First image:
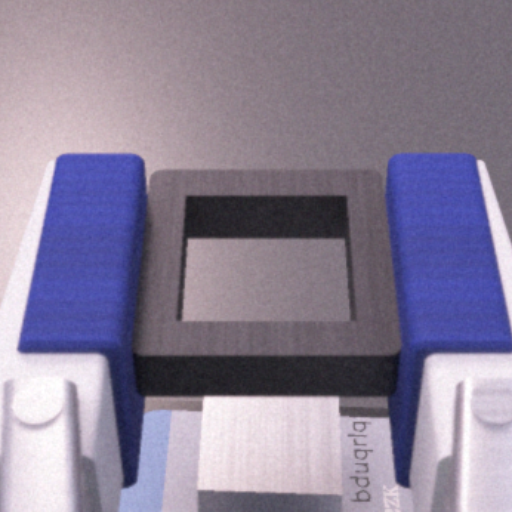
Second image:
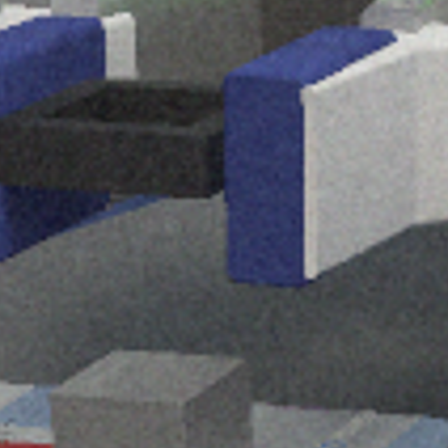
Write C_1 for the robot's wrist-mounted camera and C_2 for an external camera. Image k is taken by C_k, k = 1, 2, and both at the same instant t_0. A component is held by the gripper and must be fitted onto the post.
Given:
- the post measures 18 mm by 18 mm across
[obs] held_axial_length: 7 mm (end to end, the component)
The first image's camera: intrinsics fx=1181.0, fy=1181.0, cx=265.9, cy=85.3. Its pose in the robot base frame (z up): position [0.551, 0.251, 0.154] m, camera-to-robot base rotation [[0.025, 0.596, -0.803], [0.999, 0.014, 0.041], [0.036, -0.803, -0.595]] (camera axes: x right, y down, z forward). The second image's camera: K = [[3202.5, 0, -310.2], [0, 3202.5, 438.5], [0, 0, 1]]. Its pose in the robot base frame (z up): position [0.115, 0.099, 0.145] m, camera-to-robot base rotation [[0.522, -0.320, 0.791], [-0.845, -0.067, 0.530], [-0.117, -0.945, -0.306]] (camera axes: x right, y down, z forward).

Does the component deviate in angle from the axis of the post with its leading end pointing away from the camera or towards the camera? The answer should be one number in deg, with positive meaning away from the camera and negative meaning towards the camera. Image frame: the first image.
2

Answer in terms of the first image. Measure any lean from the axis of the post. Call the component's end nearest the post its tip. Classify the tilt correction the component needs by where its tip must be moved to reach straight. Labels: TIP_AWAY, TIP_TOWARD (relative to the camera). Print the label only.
TIP_TOWARD
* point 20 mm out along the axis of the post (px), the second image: (136, 217)
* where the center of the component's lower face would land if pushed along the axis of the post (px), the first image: (259, 439)

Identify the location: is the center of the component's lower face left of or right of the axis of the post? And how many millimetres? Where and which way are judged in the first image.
left, 1.5 mm

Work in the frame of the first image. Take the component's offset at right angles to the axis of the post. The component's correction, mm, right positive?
1.5 mm
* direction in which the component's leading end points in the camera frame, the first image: [0.00, 0.78, 0.62]

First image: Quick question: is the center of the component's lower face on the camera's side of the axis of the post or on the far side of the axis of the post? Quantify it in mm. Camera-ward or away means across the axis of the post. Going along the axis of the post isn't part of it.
camera's side, 1.3 mm

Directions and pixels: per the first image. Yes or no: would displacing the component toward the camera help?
No
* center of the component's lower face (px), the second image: (148, 166)
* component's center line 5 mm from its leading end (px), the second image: (147, 125)
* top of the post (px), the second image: (148, 375)

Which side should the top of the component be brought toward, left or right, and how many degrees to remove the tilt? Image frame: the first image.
Right, 2°

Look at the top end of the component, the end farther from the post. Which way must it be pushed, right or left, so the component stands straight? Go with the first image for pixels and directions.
Right
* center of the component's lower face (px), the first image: (266, 298)

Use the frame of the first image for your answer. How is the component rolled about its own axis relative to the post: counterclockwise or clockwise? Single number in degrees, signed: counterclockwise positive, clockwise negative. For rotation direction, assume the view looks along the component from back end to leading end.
1
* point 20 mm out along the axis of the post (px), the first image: (277, 326)
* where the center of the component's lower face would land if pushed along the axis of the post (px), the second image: (164, 373)
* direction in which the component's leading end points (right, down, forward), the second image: [0.07, 0.95, 0.30]
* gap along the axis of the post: 26.0 mm
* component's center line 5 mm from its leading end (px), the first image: (266, 269)
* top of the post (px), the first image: (270, 431)
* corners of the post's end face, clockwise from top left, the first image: (205, 374), (337, 379), (342, 494), (197, 489)
